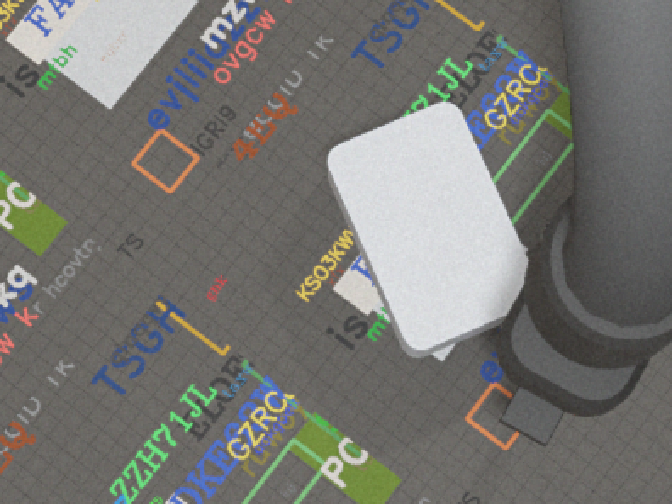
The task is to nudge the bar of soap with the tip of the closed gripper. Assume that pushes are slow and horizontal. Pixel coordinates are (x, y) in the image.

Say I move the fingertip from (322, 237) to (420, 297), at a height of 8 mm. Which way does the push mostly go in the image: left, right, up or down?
right

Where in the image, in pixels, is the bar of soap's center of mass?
(431, 230)

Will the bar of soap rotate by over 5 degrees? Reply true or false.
true
